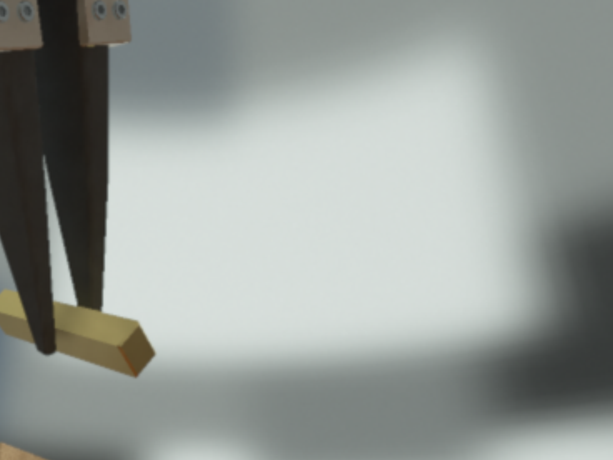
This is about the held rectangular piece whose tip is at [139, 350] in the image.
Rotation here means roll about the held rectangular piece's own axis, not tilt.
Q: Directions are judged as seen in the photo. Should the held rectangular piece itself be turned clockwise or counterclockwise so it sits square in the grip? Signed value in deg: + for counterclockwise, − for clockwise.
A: -26.4
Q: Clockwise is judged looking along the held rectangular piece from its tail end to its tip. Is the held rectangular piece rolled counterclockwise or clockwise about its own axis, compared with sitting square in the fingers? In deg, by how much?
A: Clockwise, 26.4°
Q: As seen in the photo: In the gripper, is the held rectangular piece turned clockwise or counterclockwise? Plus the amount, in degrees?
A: Counterclockwise, 26.4°
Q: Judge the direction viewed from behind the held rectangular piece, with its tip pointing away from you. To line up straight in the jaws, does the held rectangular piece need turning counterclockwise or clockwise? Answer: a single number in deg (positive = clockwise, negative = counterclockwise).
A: -26.4
